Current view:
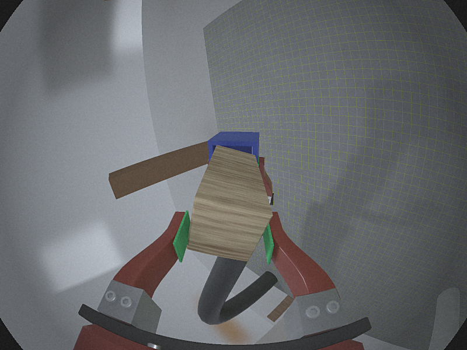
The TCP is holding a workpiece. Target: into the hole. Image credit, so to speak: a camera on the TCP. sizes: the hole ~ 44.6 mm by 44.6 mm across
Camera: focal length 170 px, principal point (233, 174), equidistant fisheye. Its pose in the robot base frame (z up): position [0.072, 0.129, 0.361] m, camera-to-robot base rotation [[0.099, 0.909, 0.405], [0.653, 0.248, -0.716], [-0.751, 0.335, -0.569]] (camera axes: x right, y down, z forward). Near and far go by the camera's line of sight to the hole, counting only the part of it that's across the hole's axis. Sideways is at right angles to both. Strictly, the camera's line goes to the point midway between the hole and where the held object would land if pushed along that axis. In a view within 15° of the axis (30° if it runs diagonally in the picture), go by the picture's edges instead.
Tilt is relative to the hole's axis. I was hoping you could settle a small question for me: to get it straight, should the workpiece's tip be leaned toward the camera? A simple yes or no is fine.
Yes
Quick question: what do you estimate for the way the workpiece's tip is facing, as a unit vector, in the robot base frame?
[-0.01, -0.74, -0.67]
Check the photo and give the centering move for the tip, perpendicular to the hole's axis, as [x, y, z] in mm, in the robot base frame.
[1.5, -0.4, 0.4]
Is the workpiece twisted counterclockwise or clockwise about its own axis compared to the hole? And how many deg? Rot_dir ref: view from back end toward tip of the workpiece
Clockwise, 16 degrees
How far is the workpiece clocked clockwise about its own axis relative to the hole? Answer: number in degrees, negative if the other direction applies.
+16
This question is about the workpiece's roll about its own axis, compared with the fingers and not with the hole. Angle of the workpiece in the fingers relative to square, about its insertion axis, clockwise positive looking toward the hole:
+16°
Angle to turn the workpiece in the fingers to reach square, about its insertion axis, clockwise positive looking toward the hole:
-16°
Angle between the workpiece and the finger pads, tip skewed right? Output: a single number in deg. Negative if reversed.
0
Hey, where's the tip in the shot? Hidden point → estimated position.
(230, 167)
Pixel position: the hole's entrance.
(232, 164)
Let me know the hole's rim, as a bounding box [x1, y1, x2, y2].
[213, 145, 251, 182]
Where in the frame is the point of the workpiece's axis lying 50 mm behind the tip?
(228, 189)
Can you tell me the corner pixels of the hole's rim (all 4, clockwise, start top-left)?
(213, 145), (251, 146), (251, 182), (215, 180)
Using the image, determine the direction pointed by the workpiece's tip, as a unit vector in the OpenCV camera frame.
[0.02, -0.42, 0.91]
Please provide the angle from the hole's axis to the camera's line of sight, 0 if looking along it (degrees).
24 degrees
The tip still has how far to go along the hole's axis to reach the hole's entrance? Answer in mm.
Can't tell exactly at this size: about 0 to 14 mm. A closer look would help.
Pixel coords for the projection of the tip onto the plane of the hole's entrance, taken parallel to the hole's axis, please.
(232, 163)
